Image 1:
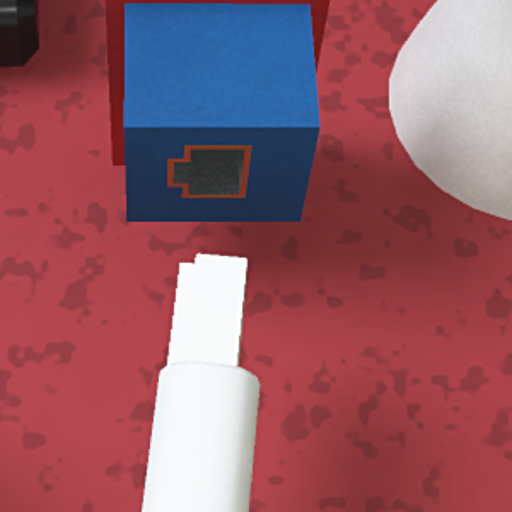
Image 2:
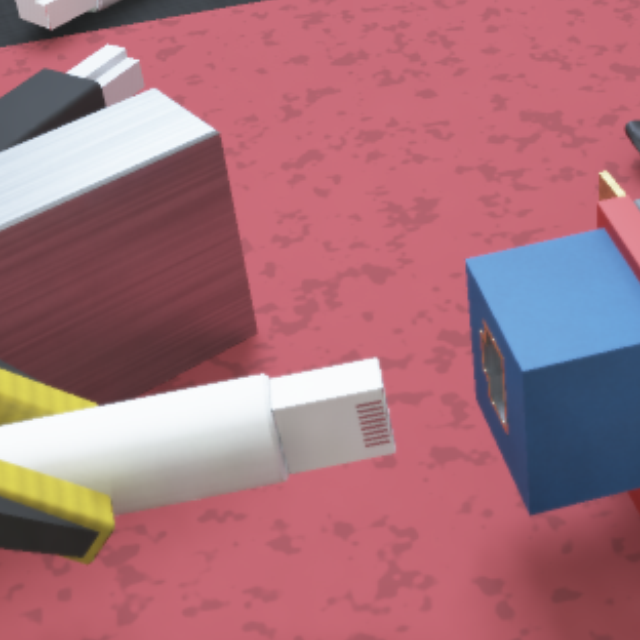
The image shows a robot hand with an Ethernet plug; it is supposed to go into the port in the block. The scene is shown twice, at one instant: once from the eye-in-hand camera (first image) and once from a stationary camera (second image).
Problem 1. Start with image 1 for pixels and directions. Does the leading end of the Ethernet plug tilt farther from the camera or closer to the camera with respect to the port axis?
closer
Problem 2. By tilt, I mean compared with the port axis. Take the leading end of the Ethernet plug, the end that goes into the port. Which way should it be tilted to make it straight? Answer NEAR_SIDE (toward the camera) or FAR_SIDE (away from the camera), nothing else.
FAR_SIDE
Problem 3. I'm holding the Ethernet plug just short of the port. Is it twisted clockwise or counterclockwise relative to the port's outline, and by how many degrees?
Counterclockwise, 2.9 degrees.
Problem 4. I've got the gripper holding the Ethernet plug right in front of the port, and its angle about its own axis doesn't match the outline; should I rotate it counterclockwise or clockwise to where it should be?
Rotate it 2.9° clockwise.
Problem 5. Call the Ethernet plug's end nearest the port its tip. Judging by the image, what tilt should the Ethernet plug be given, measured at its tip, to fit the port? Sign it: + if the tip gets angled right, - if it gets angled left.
-7.6°
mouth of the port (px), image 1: x=215, y=172
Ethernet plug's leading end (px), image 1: x=221, y=272
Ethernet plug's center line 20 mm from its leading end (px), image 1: x=206, y=417
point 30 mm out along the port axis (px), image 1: x=222, y=373
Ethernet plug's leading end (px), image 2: x=387, y=405
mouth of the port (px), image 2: x=496, y=377
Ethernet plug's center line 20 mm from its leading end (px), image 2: x=242, y=434
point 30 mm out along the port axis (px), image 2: x=283, y=428
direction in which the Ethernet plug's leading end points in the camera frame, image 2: [0.98, -0.20, 0.03]
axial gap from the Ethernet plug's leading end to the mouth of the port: 15.6 mm
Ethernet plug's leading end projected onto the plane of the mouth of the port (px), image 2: x=496, y=379
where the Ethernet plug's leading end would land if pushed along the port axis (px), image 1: x=218, y=172
